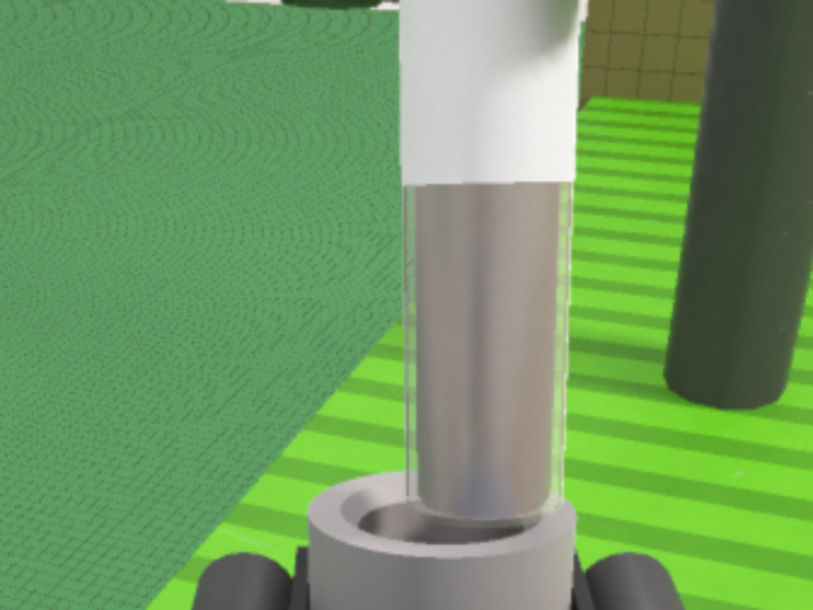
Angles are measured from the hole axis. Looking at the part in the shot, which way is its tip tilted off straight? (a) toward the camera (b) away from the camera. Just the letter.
a

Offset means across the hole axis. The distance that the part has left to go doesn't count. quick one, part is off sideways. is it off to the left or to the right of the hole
to the right

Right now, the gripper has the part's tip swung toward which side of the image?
Right

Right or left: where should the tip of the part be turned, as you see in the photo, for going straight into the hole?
left

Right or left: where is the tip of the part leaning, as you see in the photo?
right

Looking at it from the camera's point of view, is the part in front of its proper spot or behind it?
front

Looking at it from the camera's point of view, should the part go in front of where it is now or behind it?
behind
